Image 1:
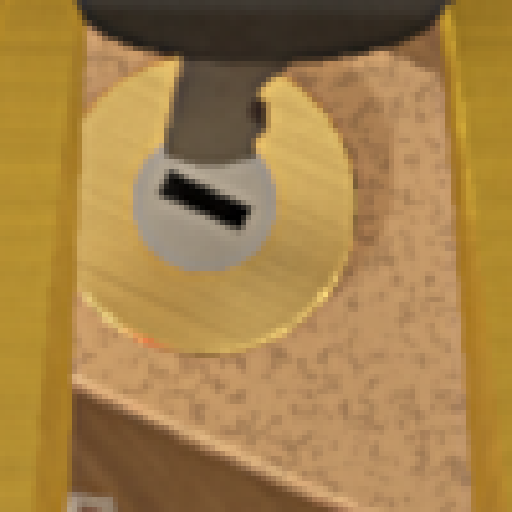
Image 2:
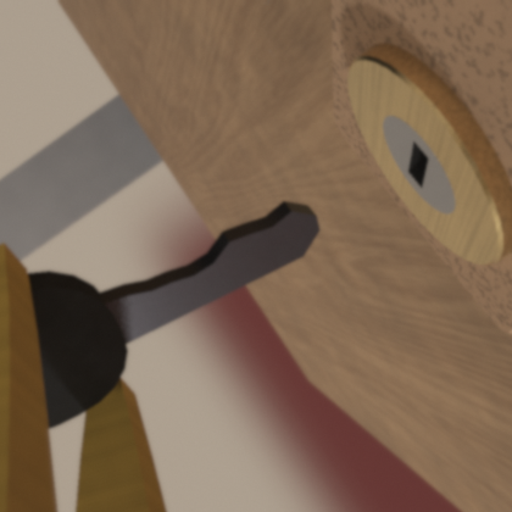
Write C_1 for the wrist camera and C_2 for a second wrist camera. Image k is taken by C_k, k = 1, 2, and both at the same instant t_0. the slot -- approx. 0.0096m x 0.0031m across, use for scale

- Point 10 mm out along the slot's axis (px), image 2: (351, 209)
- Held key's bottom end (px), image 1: (209, 153)
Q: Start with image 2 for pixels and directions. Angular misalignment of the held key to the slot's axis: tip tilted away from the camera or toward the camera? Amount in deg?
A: Away, 2.6°
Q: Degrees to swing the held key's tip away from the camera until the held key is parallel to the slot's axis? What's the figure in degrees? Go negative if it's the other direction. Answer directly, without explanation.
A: -2.6
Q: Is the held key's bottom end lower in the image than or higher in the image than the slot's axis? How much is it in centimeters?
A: Higher, 0.2 cm
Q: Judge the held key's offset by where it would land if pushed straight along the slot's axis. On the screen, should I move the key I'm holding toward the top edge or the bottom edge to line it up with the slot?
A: bottom
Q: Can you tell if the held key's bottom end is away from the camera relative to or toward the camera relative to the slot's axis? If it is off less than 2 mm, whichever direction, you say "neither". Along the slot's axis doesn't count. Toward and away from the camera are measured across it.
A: neither
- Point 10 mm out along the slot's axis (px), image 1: (200, 180)
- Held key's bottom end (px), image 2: (314, 217)
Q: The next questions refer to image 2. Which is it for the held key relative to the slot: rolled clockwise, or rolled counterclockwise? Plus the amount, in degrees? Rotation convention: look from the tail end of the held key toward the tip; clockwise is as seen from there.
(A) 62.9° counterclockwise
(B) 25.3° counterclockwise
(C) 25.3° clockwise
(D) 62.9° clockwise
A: B
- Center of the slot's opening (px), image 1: (204, 200)
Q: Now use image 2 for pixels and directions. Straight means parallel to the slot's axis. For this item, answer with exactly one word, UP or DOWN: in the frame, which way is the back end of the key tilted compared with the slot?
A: UP
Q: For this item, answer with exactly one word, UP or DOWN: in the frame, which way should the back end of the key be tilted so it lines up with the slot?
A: DOWN
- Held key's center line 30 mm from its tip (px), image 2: (110, 319)
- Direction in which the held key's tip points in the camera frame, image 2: [0.89, -0.44, -0.08]
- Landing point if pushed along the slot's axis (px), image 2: (409, 153)
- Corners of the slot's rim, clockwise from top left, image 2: (414, 140), (429, 158), (422, 188), (408, 171)
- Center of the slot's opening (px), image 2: (418, 165)
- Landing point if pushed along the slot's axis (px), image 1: (214, 185)
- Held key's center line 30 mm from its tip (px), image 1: (245, 39)
